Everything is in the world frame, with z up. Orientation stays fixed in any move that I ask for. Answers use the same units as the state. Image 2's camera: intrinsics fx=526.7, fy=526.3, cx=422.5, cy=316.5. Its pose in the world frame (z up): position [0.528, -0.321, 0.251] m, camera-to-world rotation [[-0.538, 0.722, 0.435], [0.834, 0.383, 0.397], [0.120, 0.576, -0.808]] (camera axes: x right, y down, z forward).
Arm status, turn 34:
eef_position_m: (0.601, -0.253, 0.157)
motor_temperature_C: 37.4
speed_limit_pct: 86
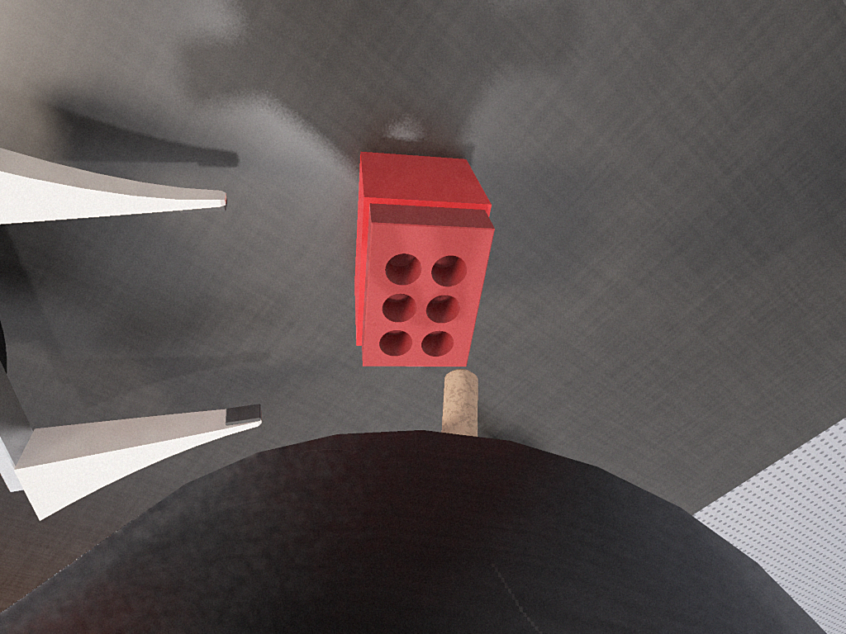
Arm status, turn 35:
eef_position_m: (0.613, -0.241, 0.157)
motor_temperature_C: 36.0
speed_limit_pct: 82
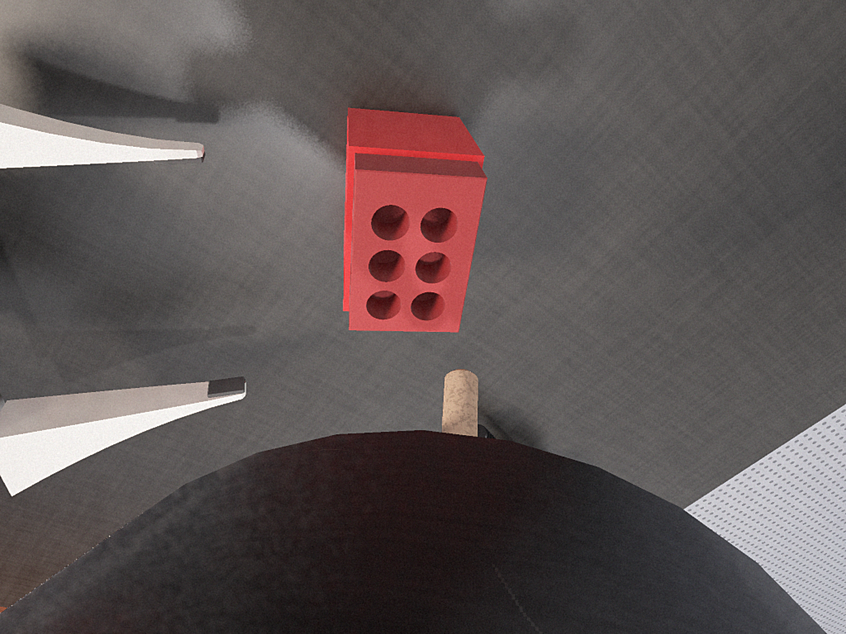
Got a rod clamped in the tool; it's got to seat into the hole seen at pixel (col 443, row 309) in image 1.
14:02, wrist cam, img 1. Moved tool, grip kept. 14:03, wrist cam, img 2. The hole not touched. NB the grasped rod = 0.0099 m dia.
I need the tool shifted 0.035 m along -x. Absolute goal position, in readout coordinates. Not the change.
(0.578, -0.241, 0.157)
